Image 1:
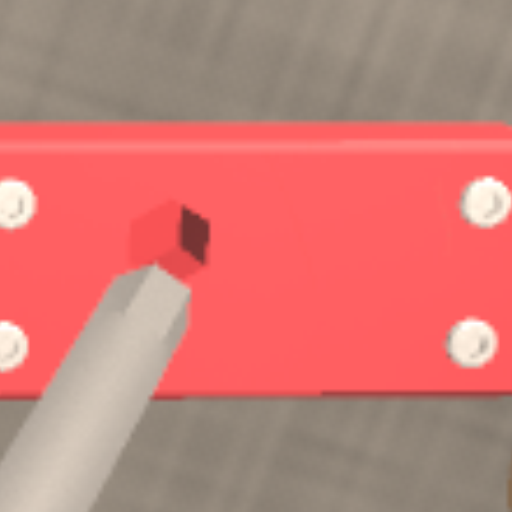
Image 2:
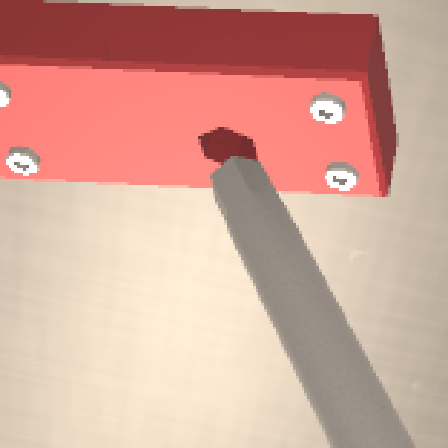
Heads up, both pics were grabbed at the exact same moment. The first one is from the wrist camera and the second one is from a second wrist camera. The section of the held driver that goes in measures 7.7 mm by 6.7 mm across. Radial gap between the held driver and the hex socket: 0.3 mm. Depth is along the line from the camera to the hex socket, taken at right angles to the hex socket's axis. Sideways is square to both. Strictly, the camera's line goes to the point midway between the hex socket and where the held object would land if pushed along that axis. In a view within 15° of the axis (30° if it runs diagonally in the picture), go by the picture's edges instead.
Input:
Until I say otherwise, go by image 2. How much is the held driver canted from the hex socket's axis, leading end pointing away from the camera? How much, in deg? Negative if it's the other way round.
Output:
26

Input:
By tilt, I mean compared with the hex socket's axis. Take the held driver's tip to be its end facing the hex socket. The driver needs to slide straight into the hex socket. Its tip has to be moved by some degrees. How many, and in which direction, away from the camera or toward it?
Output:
26 degrees, toward the camera.

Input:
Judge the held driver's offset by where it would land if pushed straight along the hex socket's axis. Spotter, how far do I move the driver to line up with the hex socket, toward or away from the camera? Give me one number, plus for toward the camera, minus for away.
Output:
-4.3 mm

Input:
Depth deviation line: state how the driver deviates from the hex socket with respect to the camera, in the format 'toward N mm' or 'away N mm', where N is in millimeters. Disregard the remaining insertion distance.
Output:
toward 4.3 mm

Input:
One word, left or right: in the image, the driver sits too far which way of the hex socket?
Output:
right
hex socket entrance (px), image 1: (168, 244)
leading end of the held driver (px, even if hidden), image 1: (152, 300)
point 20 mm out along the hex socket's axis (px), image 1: (233, 294)
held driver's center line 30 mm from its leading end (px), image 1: (52, 472)
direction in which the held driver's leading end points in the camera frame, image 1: [0.43, -0.47, 0.77]
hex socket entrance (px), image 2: (228, 148)
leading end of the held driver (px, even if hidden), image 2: (236, 179)
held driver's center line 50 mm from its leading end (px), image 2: (355, 412)
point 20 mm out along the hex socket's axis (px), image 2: (196, 267)
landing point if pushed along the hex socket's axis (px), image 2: (248, 132)
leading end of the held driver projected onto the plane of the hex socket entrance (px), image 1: (129, 279)
